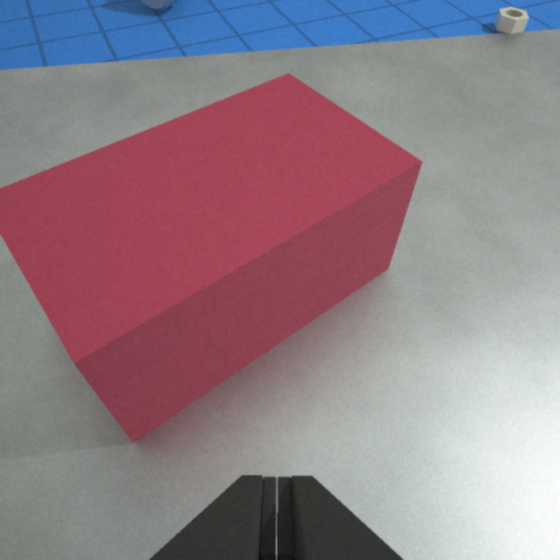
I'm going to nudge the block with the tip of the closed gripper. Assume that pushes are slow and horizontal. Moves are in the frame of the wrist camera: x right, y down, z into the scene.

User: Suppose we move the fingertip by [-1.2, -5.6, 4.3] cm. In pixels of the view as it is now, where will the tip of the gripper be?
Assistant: [233, 227]

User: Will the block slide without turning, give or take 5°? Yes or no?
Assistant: Yes

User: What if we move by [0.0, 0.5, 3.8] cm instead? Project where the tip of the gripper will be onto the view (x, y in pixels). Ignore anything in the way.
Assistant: [277, 464]

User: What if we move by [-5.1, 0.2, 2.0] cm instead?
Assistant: [39, 482]
